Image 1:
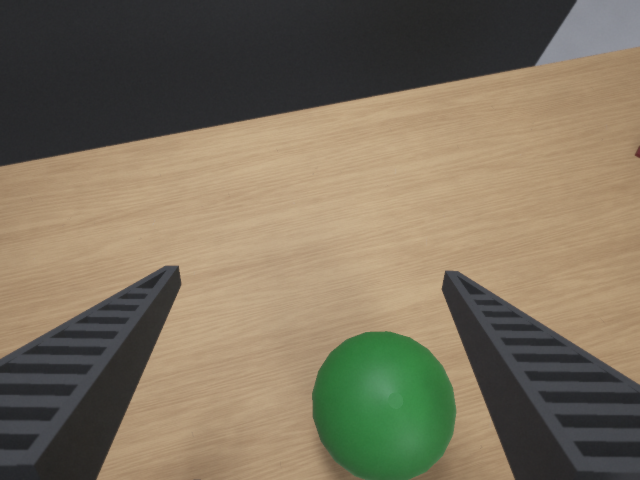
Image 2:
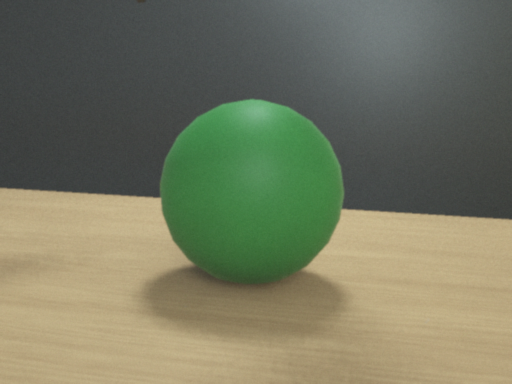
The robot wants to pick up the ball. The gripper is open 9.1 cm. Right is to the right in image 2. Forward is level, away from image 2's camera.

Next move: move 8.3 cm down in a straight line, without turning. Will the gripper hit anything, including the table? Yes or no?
Yes
